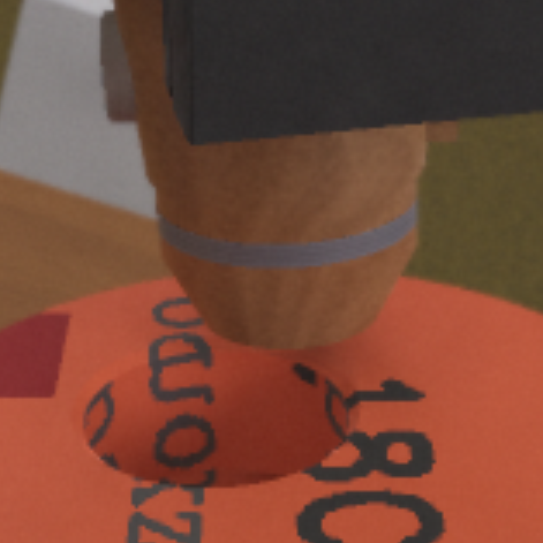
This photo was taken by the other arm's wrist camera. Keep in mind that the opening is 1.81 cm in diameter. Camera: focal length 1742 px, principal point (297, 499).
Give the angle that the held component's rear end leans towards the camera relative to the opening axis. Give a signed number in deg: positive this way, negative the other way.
-3
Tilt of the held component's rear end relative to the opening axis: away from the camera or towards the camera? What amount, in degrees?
away, 3°
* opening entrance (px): (216, 407)
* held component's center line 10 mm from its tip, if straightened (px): (289, 178)
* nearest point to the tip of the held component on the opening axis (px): (214, 371)
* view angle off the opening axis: 59°
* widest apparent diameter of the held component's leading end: 177 px
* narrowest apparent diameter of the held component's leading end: 75 px
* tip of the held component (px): (291, 310)
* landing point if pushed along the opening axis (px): (291, 344)
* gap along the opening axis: 0.0028 m
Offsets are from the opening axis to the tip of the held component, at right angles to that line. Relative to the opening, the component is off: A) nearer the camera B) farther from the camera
B
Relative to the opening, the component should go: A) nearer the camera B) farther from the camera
A
